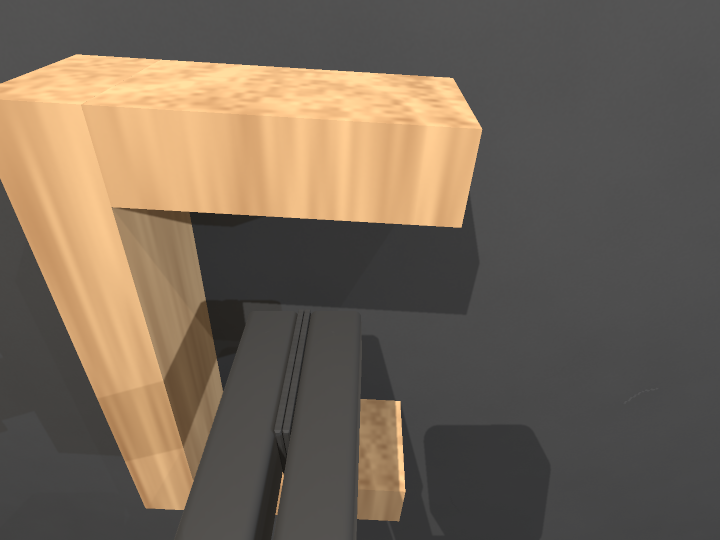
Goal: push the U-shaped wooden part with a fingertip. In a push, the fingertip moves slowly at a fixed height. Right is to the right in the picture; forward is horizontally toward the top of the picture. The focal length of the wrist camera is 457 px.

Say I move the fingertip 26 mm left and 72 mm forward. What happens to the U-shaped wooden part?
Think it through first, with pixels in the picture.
The push goes from [307, 331] to [140, 38].
In the picture, it goes mostly up.
The center of mass is at [227, 331]. Projected to the push's height, it's at [229, 327].
The push's line passes right of the center of mass.
Pushing up, right of the center of mass, turns it counterclockwise.
Answer: It slides, and turns counterclockwise by about 5° (seen from above).
